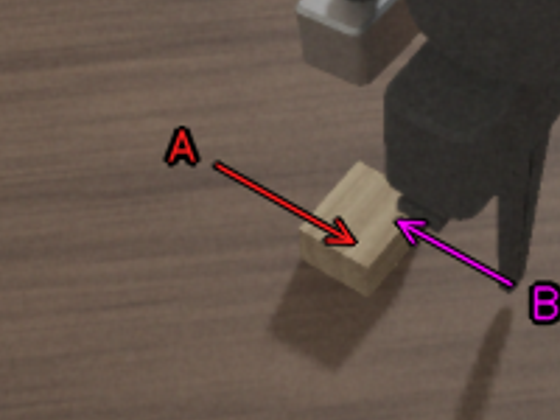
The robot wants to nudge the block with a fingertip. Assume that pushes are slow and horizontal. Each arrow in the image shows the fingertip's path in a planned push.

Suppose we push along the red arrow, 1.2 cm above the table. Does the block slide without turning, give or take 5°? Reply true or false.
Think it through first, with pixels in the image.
The push goes from [217, 165] to [351, 241].
In the image, it goes mostly right.
The center of mass is at [363, 228]. Projected to the push's height, it's at [363, 222].
The push's line passes below the center of mass.
Pushing right, below the center of mass, turns it counterclockwise.
Answer: false
